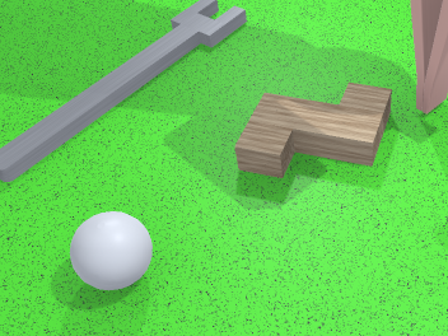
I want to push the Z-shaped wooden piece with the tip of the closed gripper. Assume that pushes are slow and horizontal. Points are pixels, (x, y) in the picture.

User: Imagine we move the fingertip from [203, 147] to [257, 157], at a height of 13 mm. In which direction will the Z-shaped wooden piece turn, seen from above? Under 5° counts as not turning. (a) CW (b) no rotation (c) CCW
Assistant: c
